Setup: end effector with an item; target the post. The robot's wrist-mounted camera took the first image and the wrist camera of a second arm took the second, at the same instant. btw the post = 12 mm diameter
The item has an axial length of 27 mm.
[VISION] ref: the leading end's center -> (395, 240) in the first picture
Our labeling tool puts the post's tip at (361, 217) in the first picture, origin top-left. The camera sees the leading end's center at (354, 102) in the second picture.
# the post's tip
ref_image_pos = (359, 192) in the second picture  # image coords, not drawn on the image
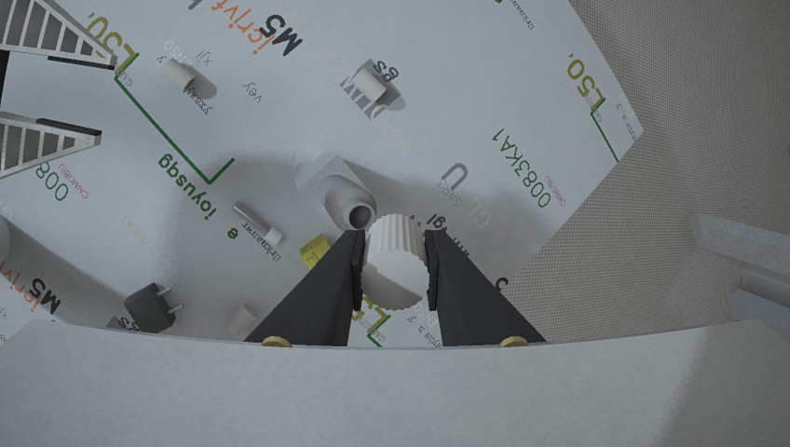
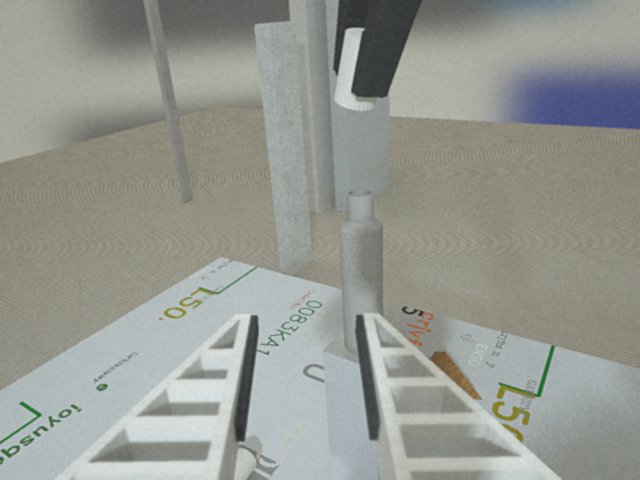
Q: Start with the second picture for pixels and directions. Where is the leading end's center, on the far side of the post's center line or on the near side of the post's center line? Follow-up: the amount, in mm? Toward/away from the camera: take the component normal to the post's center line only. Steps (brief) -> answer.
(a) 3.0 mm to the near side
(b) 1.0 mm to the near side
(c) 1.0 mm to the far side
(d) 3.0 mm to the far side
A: The second picture: leading end at (354, 102), post at (359, 192)
The first picture: leading end at (395, 240), post at (361, 217)
Let g be the gap along the axis, d the offset away from the second picture's camera, and s the offset to the right in the second picture
s ≈ -1.1 mm
In the second picture it looks 37.8 mm out along the axis: 0.94 g + 0.34 d = 37.8
In the first picture it looks 12.3 mm out along the axis: 0.26 g + 0.86 d + 0.43 s = 12.3
Solving: g = 39.1 mm, d = 3.0 mm
So: d
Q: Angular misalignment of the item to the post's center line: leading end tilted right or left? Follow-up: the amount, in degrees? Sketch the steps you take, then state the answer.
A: Leading end at (354, 102)
10 mm back along its center line: (359, 78)
If it were straight, that would be at (353, 77)
The difference has a component of 5.4 px right
At about 2.47 px/mm, that's 5.4 / 2.47 = 2.2 mm
Its rear end leans asin(2.2 / 10) = 13° that way, so its leading end points left
So: left, 13°
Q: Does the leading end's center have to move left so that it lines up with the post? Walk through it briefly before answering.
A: Leading end at (354, 102), post at (359, 192)
Gap along the axis ≈ 39.0 mm
Pushed straight on, it lands at (357, 190)
Its miss has a component of 2.5 px left
Scale that way ≈ 2.23 px/mm
Offset = 2.5 / 2.23 = 1.1 mm
So: no
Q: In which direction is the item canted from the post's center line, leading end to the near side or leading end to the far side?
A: far side
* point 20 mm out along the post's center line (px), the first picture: (371, 228)
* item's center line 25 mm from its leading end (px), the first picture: (395, 277)
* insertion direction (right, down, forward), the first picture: [-0.26, -0.20, 0.94]
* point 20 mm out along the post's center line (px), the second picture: (358, 148)
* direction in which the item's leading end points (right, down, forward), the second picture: [-0.15, 0.79, 0.60]
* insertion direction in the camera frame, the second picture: [0.06, 0.90, 0.42]
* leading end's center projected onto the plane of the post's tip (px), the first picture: (369, 217)
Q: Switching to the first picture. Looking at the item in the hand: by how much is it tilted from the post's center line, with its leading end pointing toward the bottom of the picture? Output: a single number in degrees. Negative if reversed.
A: -8
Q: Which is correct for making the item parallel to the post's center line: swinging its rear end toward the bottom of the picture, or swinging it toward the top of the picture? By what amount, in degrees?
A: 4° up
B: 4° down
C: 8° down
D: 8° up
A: D
